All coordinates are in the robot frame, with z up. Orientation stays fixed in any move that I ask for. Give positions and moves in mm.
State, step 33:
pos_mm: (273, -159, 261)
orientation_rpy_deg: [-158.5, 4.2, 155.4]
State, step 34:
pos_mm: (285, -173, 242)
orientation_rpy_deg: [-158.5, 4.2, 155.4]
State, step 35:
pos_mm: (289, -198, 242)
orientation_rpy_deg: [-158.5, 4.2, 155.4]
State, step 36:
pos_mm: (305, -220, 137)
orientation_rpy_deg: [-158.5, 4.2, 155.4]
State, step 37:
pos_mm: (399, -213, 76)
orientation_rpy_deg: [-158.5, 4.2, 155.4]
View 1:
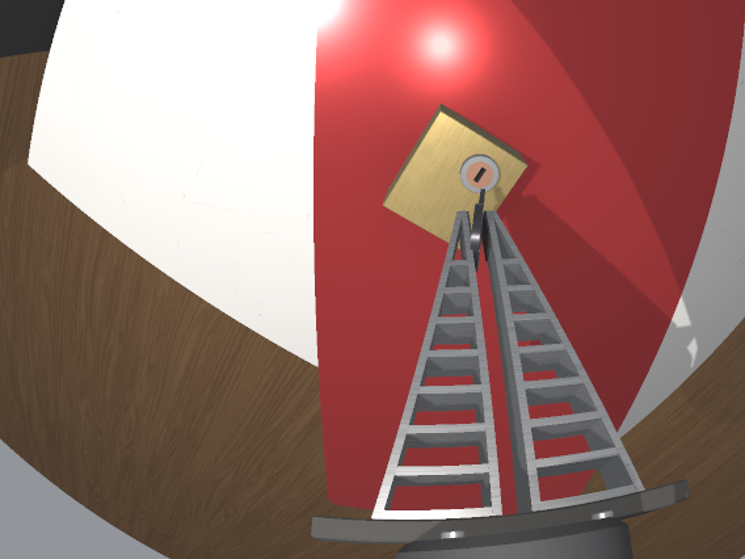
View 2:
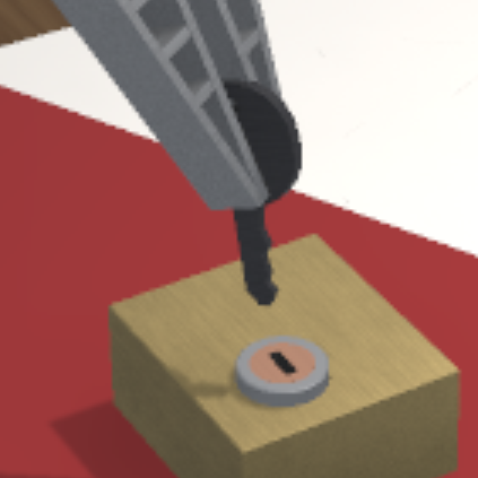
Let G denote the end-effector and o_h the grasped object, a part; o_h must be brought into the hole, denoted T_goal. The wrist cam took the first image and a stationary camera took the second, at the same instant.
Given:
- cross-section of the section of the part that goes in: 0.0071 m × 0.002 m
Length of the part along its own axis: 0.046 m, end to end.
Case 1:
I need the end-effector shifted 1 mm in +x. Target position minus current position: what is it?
(1, 0, 0)
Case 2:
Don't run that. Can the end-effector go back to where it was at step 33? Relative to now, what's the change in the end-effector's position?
(-126, 54, 185)
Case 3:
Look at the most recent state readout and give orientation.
[-158.5, 4.2, 155.4]
